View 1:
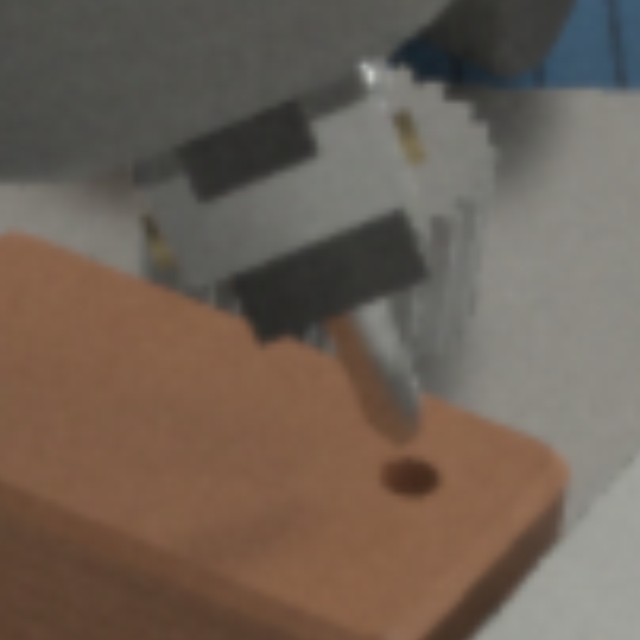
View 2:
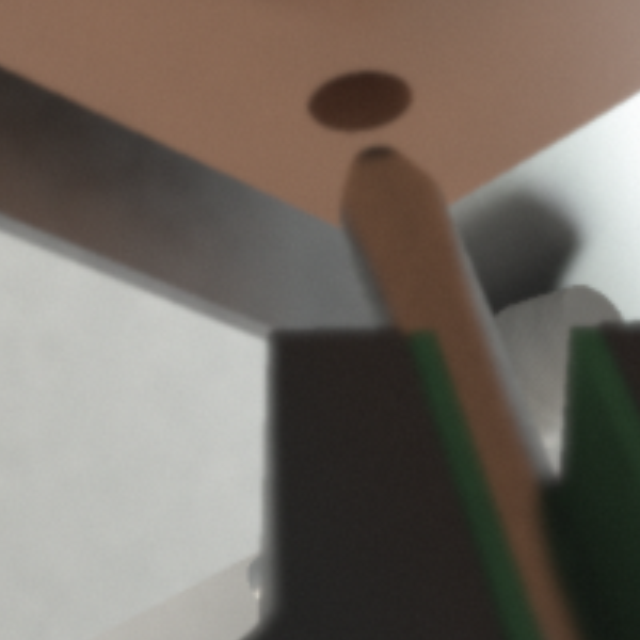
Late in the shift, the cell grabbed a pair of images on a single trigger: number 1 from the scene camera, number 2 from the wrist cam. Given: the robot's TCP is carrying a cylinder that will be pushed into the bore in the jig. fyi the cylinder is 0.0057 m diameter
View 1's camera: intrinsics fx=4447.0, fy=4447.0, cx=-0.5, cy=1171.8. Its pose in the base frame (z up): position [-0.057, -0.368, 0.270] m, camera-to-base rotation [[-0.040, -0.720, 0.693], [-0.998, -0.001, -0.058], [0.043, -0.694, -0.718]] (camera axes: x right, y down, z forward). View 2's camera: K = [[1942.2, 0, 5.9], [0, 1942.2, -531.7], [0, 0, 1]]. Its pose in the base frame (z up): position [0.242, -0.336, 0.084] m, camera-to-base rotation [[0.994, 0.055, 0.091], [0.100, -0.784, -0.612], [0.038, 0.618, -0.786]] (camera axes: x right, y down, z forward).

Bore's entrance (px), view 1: (409, 477)
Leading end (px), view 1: (403, 433)
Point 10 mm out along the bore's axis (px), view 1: (421, 388)
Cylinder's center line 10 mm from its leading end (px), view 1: (371, 353)
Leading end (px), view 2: (378, 172)
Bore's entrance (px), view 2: (360, 101)
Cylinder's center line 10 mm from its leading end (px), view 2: (421, 293)
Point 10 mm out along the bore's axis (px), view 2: (394, 267)
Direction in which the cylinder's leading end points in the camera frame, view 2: [-0.03, -0.25, 0.97]
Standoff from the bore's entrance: 5.1 mm
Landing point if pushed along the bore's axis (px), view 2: (361, 90)
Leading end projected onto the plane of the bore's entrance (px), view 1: (397, 478)

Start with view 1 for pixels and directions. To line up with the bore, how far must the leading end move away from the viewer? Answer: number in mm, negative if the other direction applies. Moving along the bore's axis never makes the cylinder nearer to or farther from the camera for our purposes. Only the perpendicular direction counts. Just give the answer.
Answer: 0.4

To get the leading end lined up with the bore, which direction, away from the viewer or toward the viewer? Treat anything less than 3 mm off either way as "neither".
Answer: neither

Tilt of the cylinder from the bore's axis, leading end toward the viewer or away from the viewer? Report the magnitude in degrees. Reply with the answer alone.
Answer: Away, 7.6°

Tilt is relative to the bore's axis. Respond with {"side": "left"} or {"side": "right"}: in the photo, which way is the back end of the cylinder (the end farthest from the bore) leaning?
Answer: {"side": "left"}

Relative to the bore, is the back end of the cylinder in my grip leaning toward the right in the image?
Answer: No

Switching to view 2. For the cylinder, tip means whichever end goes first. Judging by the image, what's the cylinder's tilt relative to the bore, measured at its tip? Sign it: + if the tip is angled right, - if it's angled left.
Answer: -4.8°

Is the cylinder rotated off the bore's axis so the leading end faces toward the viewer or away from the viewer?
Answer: Away
